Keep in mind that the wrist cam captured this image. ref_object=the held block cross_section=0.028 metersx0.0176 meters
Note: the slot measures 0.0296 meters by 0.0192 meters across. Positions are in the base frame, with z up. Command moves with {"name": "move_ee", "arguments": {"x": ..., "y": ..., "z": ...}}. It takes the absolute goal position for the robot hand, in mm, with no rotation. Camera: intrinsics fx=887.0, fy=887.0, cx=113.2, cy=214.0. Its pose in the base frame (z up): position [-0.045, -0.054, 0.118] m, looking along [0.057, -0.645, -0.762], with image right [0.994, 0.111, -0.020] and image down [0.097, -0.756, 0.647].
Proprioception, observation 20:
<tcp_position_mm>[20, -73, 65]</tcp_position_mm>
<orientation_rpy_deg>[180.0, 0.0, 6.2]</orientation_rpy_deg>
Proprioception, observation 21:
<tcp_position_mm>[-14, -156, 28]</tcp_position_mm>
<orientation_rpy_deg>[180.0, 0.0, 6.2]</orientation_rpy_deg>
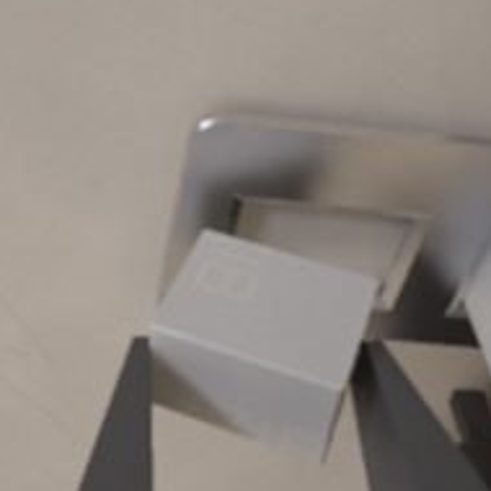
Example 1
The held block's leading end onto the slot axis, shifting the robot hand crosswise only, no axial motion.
{"name": "move_ee", "arguments": {"x": -6, "y": -158, "z": 28}}
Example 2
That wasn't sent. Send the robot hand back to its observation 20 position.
{"name": "move_ee", "arguments": {"x": 20, "y": -73, "z": 65}}
